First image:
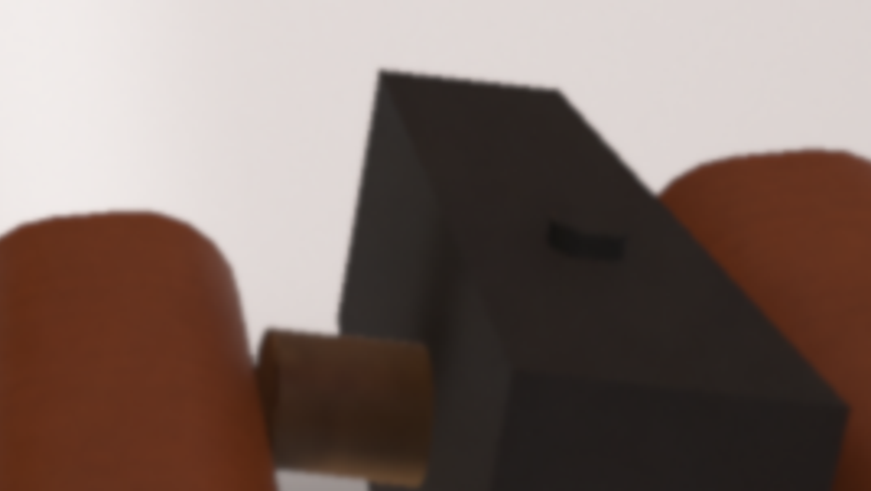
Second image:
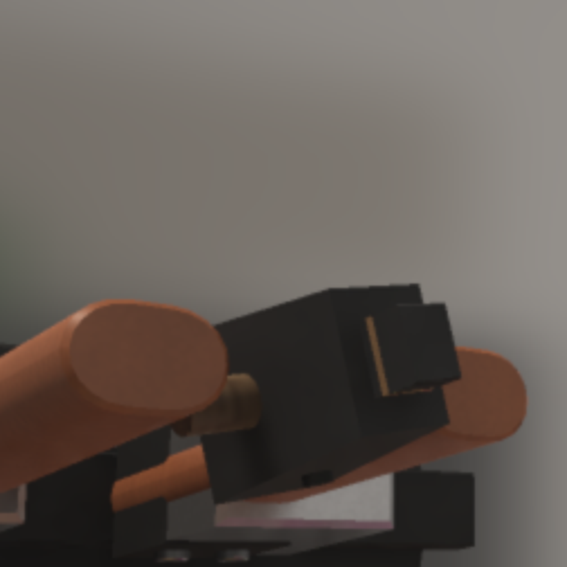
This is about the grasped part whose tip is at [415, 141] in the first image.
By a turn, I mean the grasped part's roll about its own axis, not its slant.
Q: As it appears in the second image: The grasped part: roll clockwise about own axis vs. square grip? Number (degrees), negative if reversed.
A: -13
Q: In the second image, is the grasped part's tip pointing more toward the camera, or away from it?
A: Toward
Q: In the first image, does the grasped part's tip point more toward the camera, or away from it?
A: Away
